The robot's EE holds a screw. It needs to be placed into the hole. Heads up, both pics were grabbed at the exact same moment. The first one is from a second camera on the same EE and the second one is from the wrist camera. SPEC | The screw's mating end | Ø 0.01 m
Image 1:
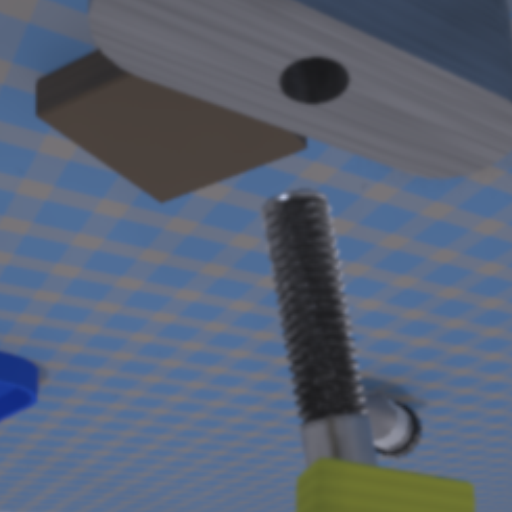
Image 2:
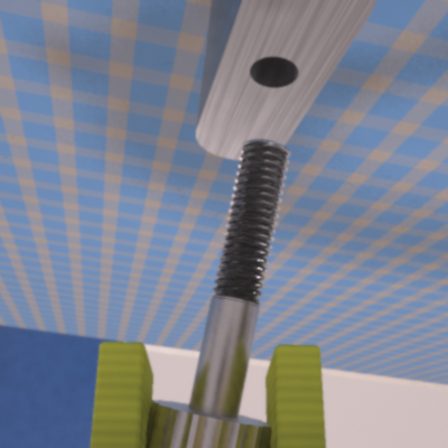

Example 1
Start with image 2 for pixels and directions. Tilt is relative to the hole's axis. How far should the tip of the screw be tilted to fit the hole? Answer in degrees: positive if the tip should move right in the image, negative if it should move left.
-6°

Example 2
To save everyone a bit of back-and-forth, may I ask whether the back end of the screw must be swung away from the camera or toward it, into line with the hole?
Toward

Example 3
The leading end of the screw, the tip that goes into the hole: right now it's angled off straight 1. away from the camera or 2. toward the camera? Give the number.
2

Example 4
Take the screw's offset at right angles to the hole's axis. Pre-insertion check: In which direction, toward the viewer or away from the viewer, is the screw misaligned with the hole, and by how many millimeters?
Toward the viewer, 4.4 mm

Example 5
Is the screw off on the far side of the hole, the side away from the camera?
No
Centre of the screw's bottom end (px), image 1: [294, 203]
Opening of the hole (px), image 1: [314, 81]
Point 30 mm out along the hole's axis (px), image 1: [328, 264]
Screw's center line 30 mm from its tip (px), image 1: [332, 411]
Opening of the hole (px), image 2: [274, 72]
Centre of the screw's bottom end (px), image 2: [266, 148]
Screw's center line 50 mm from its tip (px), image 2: [216, 395]
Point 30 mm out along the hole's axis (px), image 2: [263, 199]
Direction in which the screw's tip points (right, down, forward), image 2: [0.20, -0.97, 0.10]
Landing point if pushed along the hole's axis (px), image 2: [274, 59]
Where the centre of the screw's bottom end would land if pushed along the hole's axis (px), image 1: [285, 76]

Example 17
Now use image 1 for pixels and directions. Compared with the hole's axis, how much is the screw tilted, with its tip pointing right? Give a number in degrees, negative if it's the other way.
-6

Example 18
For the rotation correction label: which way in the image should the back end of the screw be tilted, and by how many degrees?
Left, 6°
